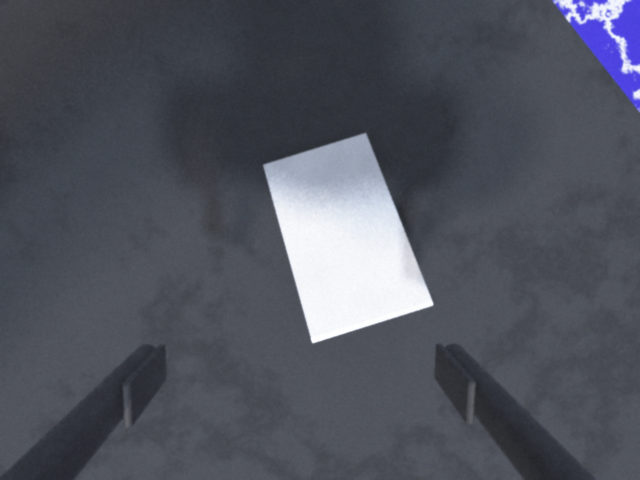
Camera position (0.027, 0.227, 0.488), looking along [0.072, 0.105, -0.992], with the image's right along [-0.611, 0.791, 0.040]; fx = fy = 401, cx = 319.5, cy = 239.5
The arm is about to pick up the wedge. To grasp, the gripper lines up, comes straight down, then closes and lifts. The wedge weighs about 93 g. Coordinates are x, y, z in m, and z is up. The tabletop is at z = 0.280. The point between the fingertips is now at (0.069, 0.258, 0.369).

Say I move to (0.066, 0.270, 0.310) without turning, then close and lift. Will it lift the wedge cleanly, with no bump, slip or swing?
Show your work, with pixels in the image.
Open fingertips: (236, 315) and (416, 315)
Their height above the table: 0.030 m
Way in: clear.
The fingers overlap it by 0.014 m from their tips.
They meet a corner or a slope.
That's too steep for friction to hold.
Answer: No.

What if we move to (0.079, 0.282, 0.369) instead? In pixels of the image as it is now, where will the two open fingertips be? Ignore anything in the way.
(209, 429) and (469, 426)

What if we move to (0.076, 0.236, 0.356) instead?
(112, 321) and (359, 321)

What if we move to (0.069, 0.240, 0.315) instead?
(174, 284) and (363, 285)

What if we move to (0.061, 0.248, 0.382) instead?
(134, 336) and (438, 336)

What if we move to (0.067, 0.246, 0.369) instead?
(137, 334) and (409, 334)

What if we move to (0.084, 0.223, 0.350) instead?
(76, 312) and (315, 312)

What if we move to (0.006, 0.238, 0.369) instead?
(236, 155) and (517, 160)

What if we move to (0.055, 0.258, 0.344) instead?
(211, 303) and (435, 304)
